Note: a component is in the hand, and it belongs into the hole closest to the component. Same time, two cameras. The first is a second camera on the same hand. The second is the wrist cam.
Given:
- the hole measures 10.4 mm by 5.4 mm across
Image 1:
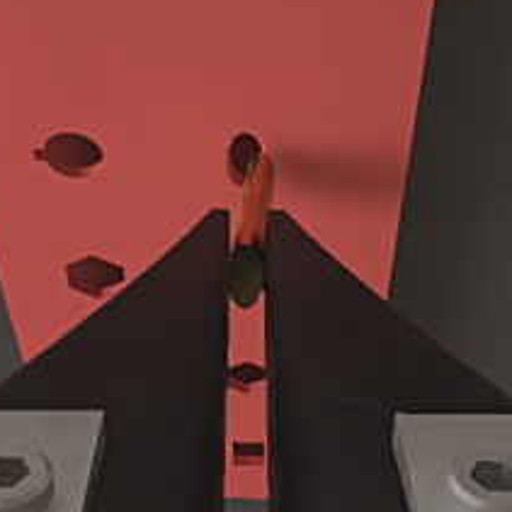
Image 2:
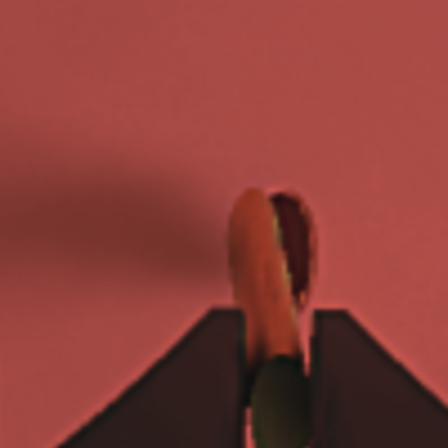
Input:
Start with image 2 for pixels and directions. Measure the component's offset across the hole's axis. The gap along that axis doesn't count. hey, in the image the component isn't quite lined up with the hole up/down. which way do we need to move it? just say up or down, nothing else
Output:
down
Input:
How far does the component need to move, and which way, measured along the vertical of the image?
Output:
1.3 mm toward the bottom
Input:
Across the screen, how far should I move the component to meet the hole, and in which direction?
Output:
2.4 mm to the right
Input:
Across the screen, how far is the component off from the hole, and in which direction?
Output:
2.4 mm to the left
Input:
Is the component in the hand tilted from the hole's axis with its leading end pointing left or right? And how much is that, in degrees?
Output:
left, 1°
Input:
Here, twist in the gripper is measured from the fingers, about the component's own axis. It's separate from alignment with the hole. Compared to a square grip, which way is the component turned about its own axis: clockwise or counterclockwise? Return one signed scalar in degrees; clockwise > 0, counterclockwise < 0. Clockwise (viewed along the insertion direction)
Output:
0
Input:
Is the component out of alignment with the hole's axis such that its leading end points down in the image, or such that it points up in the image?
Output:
up
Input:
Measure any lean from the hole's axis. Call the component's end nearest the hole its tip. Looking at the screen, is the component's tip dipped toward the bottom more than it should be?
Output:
No
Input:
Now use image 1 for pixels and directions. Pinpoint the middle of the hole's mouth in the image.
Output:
[245, 161]
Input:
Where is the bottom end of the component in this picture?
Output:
[260, 180]
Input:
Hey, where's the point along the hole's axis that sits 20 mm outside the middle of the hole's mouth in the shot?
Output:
[238, 257]
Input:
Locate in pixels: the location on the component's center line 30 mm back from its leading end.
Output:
[245, 273]
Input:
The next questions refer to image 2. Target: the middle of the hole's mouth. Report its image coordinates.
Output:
[280, 255]
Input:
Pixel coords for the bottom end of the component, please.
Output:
[253, 240]
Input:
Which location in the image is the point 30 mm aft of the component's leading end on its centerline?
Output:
[280, 409]
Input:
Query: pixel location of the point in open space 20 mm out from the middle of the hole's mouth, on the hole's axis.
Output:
[295, 268]
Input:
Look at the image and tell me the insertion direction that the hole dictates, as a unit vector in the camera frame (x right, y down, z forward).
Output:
[-0.05, -0.13, 0.99]
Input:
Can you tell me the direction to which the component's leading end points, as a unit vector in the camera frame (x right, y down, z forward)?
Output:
[-0.07, -0.46, 0.88]
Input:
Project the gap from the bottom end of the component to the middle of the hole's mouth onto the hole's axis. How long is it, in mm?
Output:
2.7 mm
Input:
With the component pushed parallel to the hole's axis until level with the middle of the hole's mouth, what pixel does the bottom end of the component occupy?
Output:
[251, 239]
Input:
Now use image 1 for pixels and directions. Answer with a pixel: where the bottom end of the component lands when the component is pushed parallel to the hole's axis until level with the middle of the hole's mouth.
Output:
[261, 168]
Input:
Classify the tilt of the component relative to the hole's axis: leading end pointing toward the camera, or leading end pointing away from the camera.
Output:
away
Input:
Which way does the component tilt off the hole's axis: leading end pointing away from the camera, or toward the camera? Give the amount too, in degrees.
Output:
away, 20°
